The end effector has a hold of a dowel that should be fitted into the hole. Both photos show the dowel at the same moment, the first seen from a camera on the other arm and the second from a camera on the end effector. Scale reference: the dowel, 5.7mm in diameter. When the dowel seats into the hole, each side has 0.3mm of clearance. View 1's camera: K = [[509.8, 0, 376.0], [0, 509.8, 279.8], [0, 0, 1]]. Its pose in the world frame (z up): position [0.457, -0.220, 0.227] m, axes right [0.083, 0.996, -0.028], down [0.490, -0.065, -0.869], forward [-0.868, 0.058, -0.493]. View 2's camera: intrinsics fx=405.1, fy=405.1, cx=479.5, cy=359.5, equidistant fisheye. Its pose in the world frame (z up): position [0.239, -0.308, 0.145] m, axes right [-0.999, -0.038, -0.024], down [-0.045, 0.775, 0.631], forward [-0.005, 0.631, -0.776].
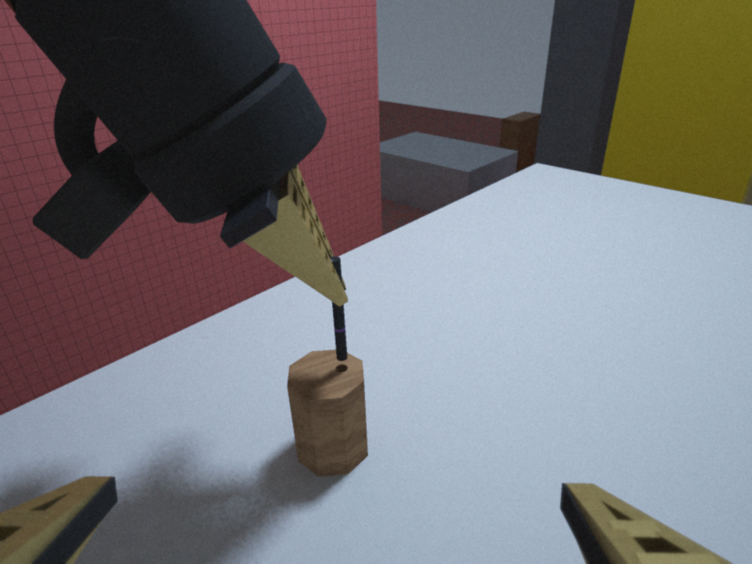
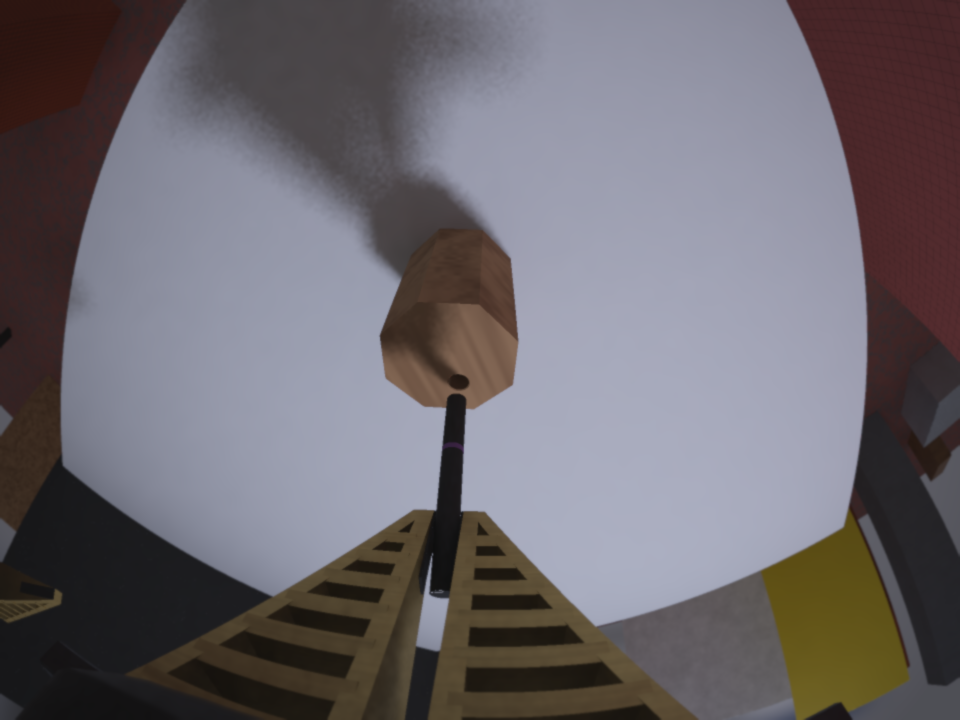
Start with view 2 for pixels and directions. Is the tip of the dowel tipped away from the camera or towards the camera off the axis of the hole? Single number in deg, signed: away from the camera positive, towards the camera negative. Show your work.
Tip at (456, 400)
50 mm back along its center line: (445, 563)
If it were straight, that would be at (442, 563)
The difference has a component of 0.1 px towards the camera
At about 1.67 px/mm, that's 0.1 / 1.67 = 0.1 mm
Its back end leans asin(0.1 / 50) = 0° that way
=> 0
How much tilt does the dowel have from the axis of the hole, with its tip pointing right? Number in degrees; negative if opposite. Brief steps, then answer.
Tip at (456, 400)
50 mm back along its center line: (445, 563)
If it were straight, that would be at (442, 563)
The difference has a component of 2.6 px right
At about 4.7 px/mm, that's 2.6 / 4.7 = 0.6 mm
Its back end leans asin(0.6 / 50) = 1° that way, so its tip points left
=> -1
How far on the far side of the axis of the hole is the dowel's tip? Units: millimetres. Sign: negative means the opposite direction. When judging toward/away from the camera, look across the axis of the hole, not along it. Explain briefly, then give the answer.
View 2: tip at (456, 400), hole at (458, 382)
View 1: tip at (342, 357), hole at (341, 368)
Let g be the gap along the axis, d the offset away from view 2's camera, and s the offset to the right in view 2
s ≈ -0.1 mm
In view 2 it looks 5.2 mm out along the axis: 0.68 g + 0.74 d = 5.2
In view 1 it looks 0.7 mm across the axis (right is positive): 1.0 d + 0.09 s = 0.7
Solving: g = 6.9 mm, d = 0.7 mm
=> 0.7
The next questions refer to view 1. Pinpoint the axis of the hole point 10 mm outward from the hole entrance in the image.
(340, 352)
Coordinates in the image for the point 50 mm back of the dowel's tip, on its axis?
(335, 272)
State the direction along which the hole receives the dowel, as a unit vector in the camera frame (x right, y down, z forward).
[0.03, 0.87, 0.49]
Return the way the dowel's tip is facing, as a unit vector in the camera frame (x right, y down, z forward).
[0.03, 0.87, 0.48]
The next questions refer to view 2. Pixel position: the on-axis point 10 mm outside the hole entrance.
(456, 406)
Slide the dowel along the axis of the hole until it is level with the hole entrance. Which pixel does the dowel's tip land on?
(458, 384)
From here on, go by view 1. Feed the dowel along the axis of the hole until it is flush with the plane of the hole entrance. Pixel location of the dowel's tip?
(342, 368)
